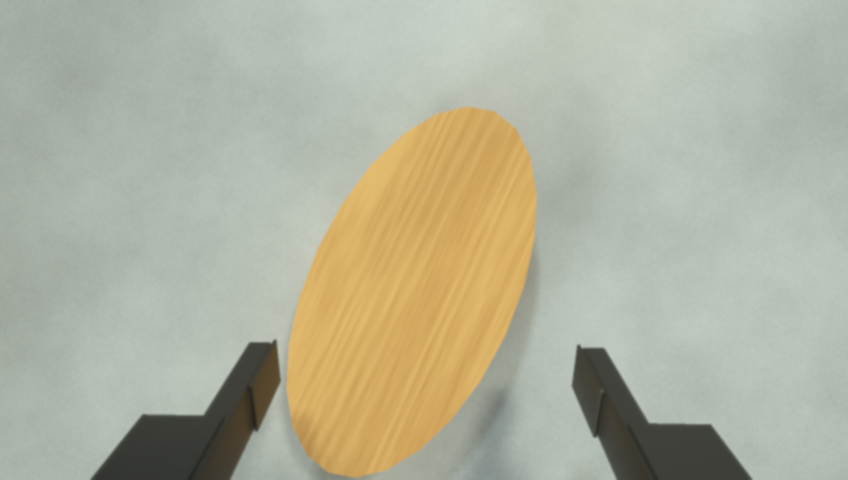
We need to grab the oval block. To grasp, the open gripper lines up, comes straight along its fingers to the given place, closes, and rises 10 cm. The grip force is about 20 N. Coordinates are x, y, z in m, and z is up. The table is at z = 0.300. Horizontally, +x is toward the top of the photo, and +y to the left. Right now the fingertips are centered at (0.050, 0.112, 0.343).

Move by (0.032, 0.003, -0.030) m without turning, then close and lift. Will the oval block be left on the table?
No.

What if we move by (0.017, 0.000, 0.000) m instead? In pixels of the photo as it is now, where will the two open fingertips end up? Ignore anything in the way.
(279, 292) and (574, 297)

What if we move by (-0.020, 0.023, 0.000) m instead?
(190, 437) and (484, 442)

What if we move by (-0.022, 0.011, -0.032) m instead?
(273, 404) and (510, 408)

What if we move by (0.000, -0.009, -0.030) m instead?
(336, 337) and (576, 341)

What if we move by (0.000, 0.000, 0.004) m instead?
(273, 364) and (579, 369)

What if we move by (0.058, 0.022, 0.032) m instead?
(112, 99) and (504, 103)
